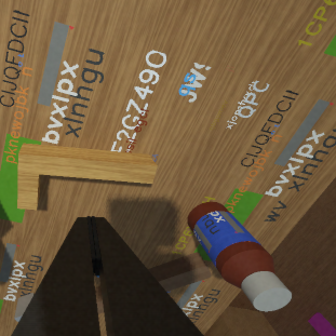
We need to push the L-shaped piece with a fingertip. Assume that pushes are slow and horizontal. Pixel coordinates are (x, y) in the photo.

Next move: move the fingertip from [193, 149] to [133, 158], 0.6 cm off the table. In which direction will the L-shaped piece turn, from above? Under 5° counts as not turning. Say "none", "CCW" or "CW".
none
